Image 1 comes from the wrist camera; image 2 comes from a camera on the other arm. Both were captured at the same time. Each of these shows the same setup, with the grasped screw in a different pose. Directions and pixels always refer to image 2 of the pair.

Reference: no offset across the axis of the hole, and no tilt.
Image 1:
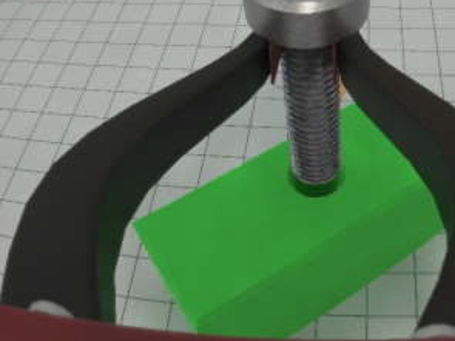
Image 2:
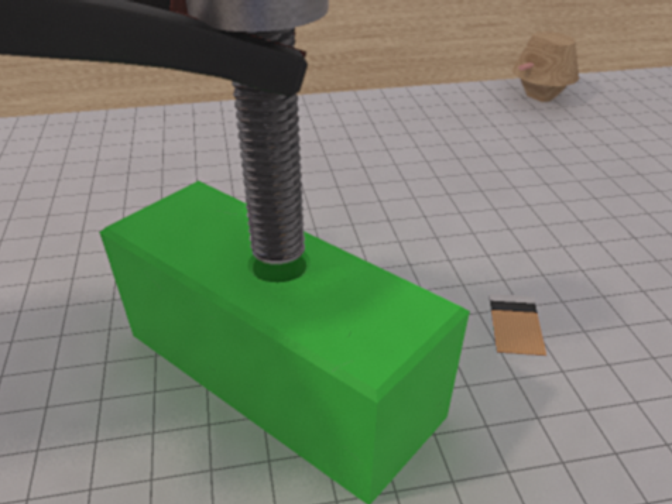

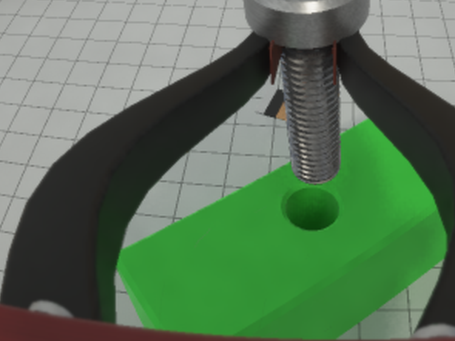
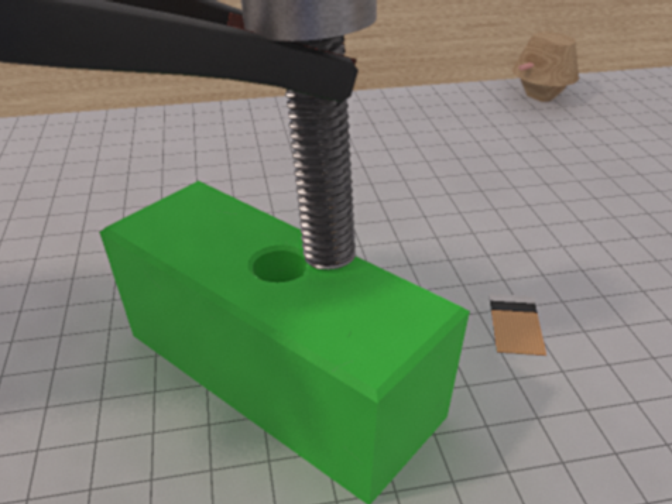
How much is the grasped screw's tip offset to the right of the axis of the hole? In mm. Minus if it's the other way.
15
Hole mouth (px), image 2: x=279, y=263
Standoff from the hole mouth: 1 mm

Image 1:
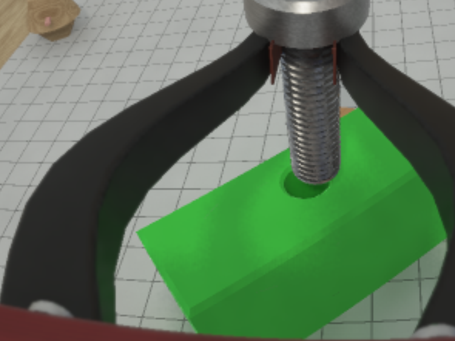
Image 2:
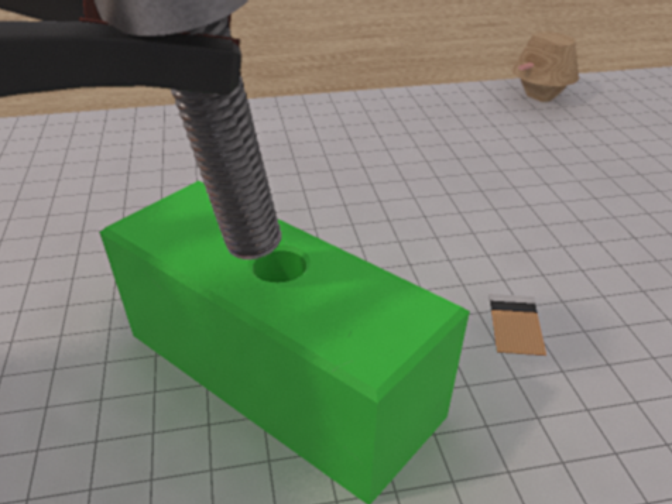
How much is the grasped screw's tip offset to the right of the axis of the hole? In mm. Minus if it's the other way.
-7
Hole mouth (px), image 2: x=279, y=263
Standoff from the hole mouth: 13 mm
